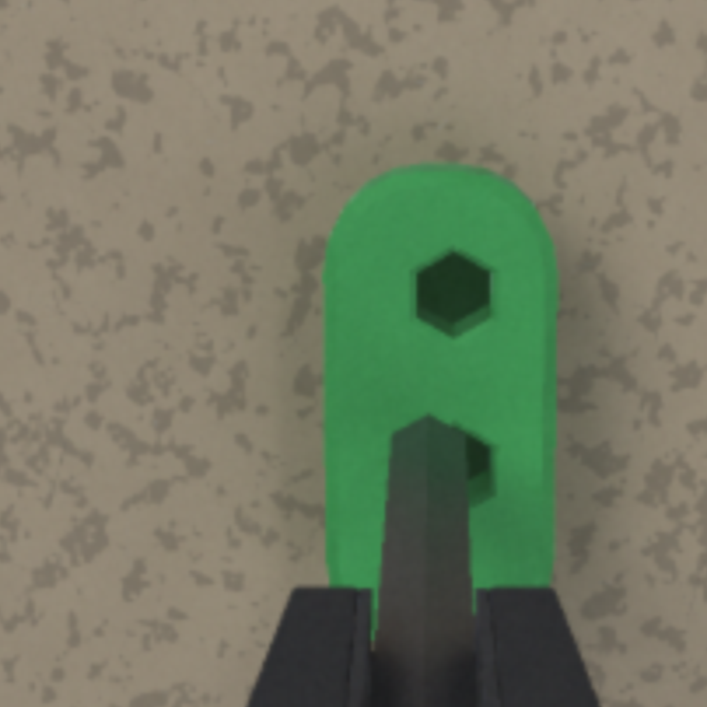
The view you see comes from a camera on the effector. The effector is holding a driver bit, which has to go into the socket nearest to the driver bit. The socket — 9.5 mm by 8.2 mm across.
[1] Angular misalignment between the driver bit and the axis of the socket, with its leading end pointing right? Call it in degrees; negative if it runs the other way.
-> 0

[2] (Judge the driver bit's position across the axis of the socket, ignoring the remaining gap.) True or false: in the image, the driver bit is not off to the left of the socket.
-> False

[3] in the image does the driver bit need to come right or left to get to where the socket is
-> right

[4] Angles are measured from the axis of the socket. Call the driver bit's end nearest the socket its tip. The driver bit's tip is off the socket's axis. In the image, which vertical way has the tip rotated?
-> Up

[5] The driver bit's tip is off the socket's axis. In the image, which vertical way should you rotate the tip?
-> Down

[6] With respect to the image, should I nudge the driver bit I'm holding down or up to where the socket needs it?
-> down

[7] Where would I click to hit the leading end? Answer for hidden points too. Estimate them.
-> (428, 453)

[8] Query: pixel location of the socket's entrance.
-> (453, 469)

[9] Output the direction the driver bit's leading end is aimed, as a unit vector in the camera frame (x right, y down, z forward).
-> [0.01, -0.26, 0.97]

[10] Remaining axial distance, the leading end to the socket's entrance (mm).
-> Hard to tell when looking along the axis: probably 0 to 18 mm. A look from the side would help.

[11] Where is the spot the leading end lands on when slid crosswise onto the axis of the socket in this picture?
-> (454, 480)

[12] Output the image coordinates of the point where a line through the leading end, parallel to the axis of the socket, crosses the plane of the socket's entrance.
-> (428, 442)
